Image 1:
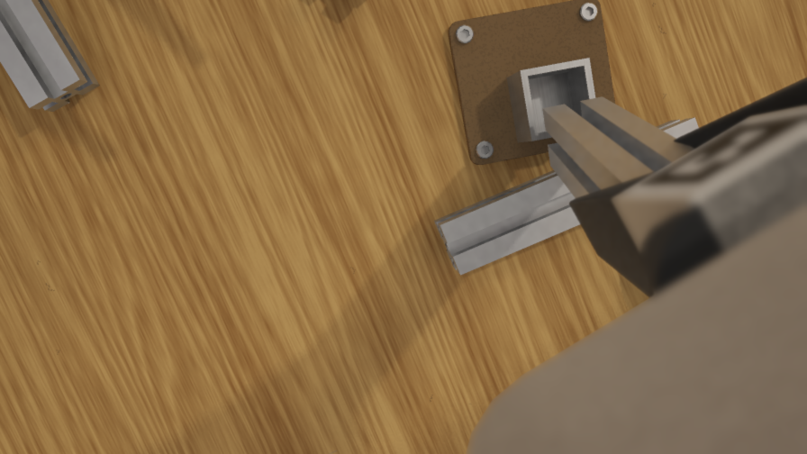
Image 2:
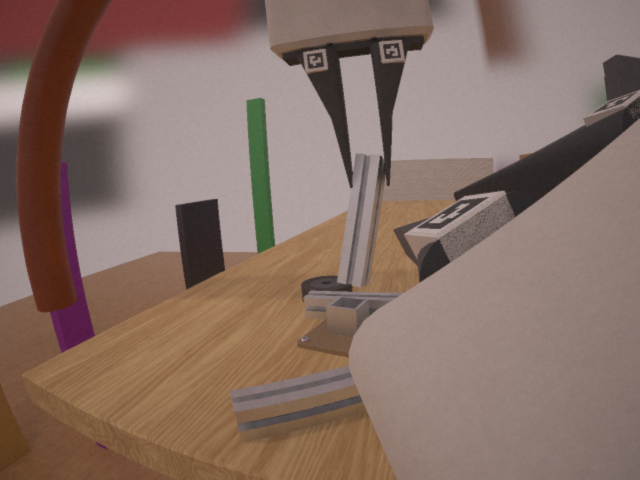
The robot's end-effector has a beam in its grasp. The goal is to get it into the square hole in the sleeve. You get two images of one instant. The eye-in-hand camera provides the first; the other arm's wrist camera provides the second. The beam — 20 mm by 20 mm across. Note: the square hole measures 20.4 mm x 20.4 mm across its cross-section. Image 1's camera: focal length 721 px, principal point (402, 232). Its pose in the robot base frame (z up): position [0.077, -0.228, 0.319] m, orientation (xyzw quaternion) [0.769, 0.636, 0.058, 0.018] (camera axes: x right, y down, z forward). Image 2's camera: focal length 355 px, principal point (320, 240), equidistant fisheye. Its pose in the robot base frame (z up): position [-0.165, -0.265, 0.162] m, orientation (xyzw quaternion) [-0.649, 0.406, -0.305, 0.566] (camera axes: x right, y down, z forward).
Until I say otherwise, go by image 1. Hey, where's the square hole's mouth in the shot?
(560, 99)
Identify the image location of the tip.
(575, 131)
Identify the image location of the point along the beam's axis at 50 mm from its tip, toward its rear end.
(613, 165)
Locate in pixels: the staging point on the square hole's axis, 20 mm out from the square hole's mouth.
(578, 94)
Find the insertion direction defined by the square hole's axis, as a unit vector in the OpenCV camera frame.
[-0.07, -0.10, 0.99]
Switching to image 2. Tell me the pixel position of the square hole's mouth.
(347, 302)
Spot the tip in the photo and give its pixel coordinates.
(353, 283)
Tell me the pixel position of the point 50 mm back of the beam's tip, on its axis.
(363, 221)
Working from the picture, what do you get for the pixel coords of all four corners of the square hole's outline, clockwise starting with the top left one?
(330, 305), (341, 297), (364, 299), (354, 308)
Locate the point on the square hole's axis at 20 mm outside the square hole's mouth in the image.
(346, 278)
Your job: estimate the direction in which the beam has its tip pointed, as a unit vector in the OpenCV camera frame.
[-0.14, 0.99, 0.06]
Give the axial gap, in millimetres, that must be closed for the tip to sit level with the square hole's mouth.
12 mm
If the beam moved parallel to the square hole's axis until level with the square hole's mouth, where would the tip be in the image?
(354, 297)
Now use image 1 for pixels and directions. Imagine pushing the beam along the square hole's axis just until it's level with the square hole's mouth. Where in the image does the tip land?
(565, 133)
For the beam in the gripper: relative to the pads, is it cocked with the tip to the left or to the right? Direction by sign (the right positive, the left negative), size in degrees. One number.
13
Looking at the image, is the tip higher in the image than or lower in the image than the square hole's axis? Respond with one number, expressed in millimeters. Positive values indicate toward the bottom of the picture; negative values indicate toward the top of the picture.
12
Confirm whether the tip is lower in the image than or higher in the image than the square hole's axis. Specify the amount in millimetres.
Lower, 12 mm
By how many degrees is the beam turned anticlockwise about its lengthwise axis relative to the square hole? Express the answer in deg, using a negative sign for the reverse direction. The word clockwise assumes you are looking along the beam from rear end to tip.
1
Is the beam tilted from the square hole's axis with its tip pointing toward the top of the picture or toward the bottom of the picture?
Up
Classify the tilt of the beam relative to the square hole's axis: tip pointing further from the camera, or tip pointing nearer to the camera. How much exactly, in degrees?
Further, 8 deg
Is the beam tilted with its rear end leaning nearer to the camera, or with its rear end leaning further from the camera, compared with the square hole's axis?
Nearer
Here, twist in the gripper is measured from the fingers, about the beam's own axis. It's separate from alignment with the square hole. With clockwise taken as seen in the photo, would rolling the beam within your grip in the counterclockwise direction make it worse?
No
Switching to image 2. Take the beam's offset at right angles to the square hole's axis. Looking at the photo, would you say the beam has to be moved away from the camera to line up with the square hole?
No
